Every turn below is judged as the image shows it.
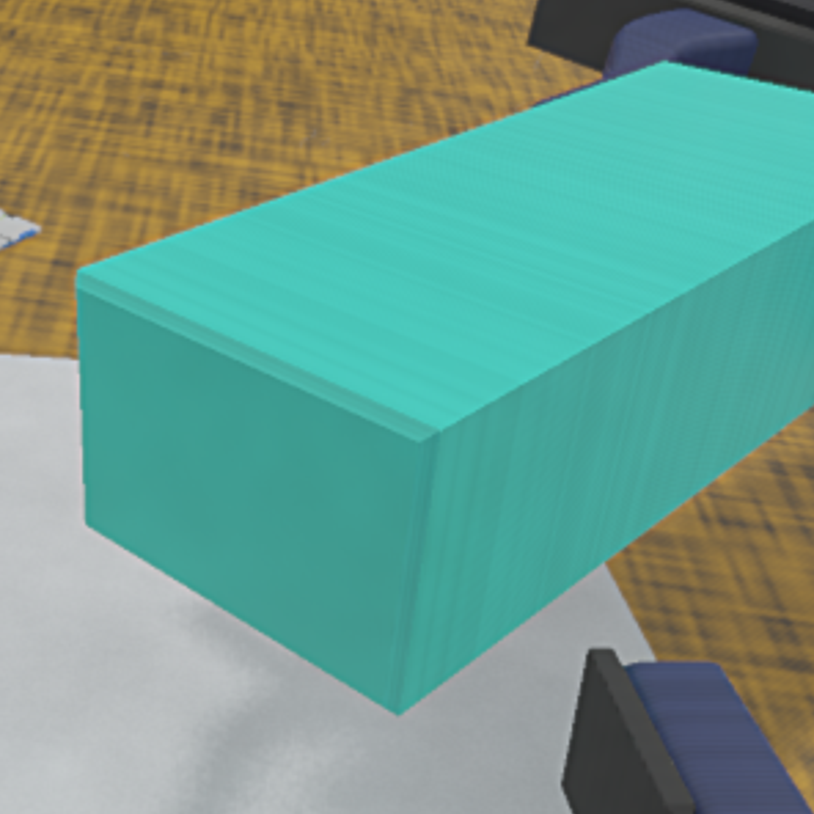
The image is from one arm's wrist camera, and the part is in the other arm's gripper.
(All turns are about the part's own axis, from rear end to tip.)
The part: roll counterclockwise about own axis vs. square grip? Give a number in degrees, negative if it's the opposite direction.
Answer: 7
